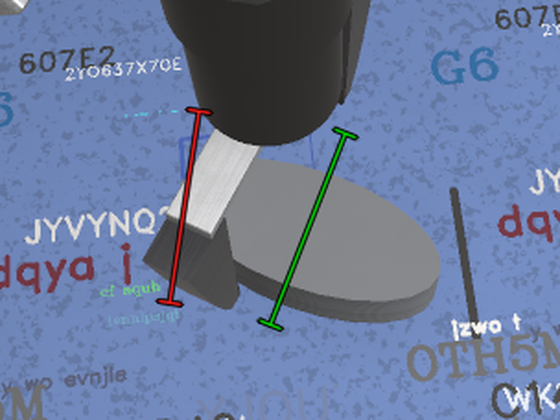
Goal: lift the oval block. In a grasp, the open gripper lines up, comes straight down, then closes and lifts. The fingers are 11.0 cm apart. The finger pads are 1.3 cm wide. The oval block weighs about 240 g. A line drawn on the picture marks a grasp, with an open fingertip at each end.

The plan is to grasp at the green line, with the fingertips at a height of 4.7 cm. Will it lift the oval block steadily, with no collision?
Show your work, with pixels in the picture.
Open fingertips: [270, 324] and [345, 133]
Way in: clear.
Between the pads: nothing. They close 0.9 cm short of it.
Answer: No.
